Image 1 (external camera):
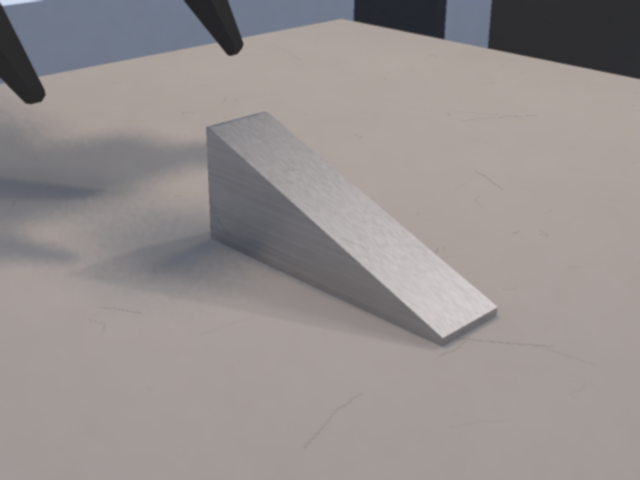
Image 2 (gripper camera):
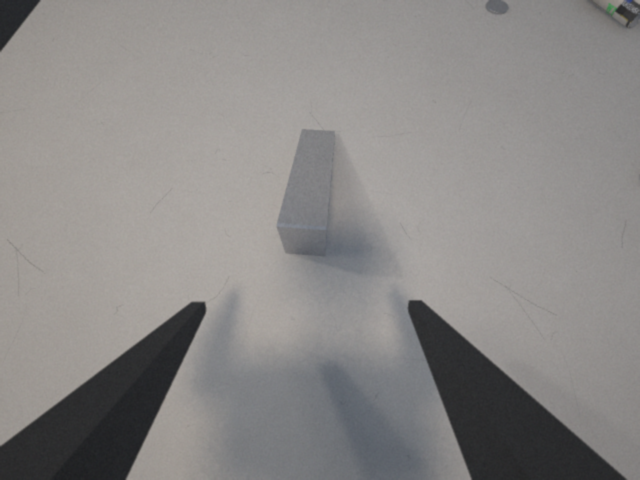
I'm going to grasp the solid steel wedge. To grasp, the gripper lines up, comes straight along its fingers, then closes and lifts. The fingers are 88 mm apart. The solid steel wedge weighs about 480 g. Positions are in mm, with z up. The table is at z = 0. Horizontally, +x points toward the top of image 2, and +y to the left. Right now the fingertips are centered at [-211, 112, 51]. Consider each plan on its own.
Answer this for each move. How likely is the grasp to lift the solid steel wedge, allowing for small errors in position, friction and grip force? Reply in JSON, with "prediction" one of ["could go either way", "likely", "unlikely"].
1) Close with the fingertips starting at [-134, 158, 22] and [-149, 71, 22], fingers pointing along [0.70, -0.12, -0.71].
{"prediction": "likely"}
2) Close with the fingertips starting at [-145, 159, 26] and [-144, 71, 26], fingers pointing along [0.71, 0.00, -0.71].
{"prediction": "likely"}
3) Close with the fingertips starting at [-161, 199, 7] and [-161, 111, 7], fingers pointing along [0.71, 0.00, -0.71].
{"prediction": "unlikely"}
